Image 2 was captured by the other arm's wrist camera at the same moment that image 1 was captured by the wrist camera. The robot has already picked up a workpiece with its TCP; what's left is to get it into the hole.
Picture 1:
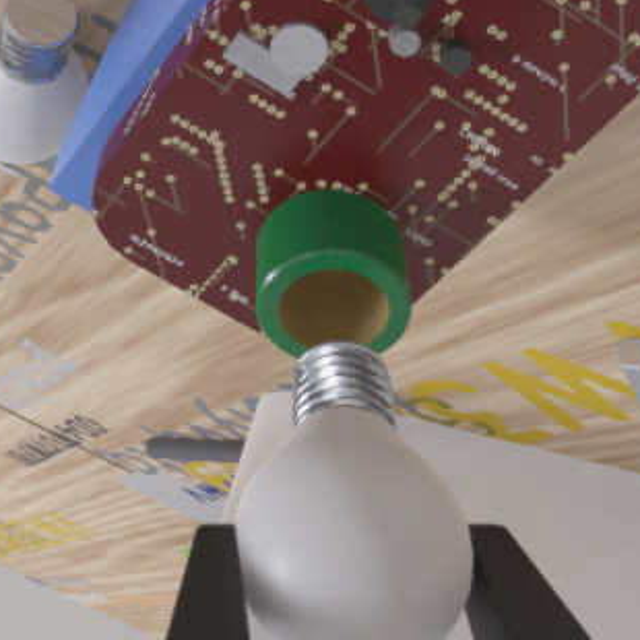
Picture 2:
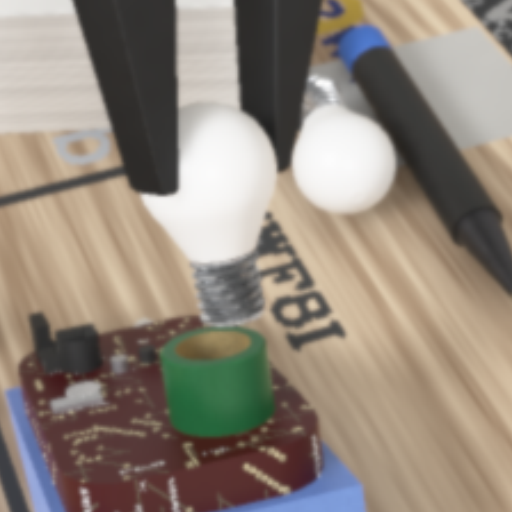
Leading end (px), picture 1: (341, 376)
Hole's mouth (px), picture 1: (333, 311)
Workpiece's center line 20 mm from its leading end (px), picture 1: (347, 500)
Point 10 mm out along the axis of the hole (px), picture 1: (336, 368)
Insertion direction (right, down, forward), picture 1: [0.13, -0.54, 0.83]
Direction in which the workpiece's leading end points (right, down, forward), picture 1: [0.16, -0.50, 0.85]
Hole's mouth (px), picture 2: (212, 345)
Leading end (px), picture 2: (234, 315)
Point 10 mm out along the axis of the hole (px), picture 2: (205, 292)
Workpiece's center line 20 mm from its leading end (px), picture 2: (213, 206)
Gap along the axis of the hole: 6.0 mm
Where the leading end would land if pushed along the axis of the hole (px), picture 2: (238, 347)
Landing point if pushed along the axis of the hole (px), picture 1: (339, 342)

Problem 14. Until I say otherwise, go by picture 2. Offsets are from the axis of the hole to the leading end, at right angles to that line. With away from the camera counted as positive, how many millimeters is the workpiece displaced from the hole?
-2.7 mm

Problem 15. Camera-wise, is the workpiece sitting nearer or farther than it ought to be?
nearer

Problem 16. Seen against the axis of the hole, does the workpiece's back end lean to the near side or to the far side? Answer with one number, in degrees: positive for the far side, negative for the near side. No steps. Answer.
1

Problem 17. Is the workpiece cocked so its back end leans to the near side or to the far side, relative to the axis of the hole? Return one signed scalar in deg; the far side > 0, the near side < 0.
1

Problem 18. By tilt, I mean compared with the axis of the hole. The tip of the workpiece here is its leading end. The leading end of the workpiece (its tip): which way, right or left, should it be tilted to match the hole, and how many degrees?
Left, 3°

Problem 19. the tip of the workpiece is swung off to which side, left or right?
right

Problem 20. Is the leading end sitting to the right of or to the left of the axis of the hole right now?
Right

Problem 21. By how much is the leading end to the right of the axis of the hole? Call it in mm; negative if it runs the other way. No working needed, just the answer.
4.5
